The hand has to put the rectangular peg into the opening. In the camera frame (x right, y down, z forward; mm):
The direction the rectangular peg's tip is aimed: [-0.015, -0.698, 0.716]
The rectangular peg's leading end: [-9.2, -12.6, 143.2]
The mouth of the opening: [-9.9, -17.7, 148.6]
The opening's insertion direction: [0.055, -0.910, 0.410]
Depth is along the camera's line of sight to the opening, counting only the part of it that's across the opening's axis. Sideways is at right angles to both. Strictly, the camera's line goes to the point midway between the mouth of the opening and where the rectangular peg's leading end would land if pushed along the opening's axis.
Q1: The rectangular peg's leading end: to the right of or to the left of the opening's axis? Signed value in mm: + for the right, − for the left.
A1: 0.8

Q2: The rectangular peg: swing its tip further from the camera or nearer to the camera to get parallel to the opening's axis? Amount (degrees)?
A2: Nearer, 22°

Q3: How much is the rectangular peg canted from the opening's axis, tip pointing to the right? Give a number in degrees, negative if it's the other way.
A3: -2

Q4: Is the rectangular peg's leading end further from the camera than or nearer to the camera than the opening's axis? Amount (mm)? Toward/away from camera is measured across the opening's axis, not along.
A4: Nearer, 2.8 mm
